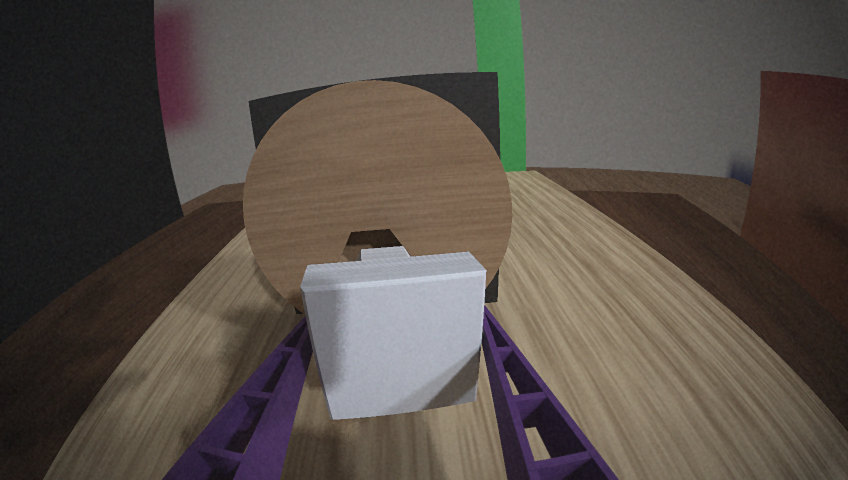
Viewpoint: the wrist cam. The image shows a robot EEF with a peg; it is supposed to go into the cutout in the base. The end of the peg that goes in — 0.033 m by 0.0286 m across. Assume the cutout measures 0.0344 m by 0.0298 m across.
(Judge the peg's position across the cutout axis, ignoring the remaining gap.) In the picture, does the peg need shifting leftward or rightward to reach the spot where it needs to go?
It needs shifting leftward.
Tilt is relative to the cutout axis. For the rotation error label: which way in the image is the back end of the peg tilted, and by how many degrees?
Right, 8.2°
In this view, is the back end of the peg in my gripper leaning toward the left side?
No
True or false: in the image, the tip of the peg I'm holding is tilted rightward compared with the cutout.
False
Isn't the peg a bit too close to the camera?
Yes
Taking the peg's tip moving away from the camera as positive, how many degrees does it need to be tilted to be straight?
-8.3°
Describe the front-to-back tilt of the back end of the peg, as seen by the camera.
Leaning toward the camera
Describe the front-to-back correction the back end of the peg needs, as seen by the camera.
Leaning away from the camera
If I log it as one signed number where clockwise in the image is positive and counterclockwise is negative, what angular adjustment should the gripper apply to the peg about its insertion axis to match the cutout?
-3.7°
